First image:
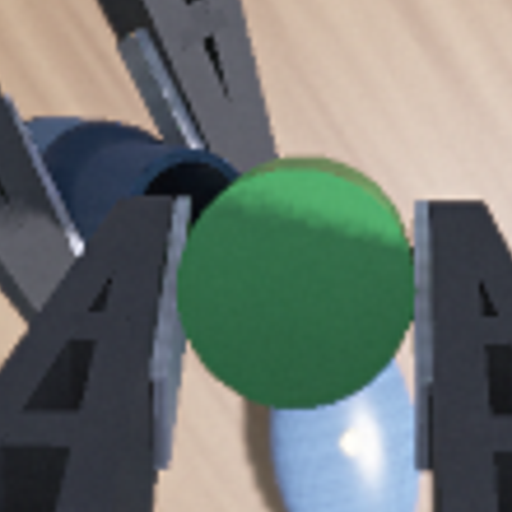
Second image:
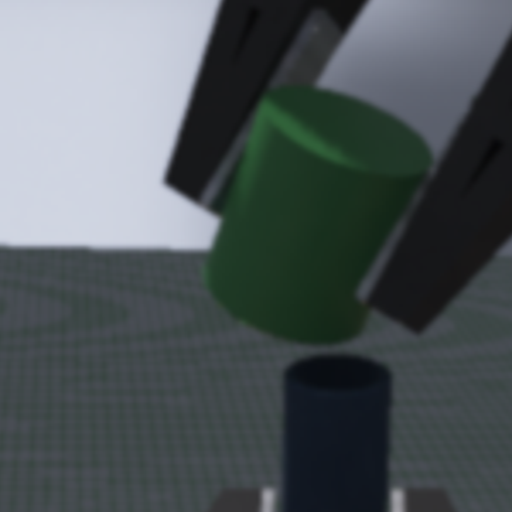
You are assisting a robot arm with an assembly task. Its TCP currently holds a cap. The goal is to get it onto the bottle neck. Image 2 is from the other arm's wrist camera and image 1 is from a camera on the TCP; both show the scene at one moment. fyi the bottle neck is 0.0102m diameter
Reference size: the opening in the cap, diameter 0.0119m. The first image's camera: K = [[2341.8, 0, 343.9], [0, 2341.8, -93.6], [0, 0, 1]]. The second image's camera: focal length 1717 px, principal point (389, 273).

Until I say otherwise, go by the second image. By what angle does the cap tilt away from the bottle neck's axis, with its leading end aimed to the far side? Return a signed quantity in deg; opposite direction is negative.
9
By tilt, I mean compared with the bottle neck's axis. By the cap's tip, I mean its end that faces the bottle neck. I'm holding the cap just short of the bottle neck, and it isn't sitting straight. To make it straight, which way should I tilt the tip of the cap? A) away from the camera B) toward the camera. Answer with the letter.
B
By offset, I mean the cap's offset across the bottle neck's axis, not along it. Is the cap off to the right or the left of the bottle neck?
It's off to the left.
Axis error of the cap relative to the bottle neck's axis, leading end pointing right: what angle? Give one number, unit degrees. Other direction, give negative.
-18
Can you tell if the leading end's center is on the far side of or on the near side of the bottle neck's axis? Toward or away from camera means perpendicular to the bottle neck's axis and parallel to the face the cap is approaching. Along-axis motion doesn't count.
Far side
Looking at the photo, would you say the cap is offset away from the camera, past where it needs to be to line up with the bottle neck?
Yes
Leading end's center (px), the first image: (304, 262)
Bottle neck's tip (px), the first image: (190, 214)
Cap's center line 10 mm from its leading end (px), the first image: (300, 276)
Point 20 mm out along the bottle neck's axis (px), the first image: (266, 232)
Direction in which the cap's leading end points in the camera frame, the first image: [0.01, 0.05, 1.00]
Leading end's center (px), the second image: (283, 298)
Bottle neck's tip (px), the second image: (338, 372)
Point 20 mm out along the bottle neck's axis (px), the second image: (343, 164)
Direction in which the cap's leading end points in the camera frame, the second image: [-0.34, 0.83, 0.43]
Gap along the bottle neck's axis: 4.8 mm
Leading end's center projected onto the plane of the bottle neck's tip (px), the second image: (283, 345)
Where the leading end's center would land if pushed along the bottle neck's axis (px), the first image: (285, 257)
